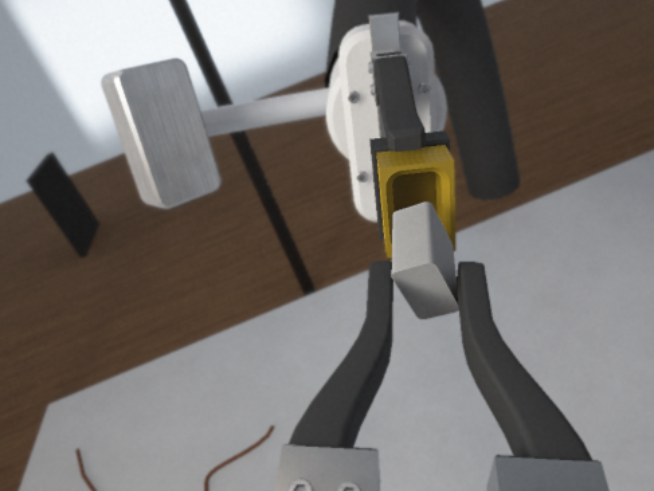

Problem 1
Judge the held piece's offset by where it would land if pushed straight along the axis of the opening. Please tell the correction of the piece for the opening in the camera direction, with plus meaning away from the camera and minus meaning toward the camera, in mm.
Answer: -2 mm
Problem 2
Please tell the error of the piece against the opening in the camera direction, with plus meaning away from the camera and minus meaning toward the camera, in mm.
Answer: +2 mm
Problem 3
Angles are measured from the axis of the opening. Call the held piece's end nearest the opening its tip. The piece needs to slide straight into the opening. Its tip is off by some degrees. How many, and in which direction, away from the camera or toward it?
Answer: 14 degrees, toward the camera.
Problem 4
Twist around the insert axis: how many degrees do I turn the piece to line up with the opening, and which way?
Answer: 20°, clockwise
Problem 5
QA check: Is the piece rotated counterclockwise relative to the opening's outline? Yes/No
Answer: Yes
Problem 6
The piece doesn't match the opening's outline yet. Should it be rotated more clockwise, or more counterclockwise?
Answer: It should be rotated more clockwise.
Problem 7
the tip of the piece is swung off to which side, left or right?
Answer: right
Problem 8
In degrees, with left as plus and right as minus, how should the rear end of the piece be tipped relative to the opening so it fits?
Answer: -9°
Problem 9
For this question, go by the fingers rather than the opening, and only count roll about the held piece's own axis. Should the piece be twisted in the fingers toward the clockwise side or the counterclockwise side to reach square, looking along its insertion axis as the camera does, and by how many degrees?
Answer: the clockwise side, 23 degrees
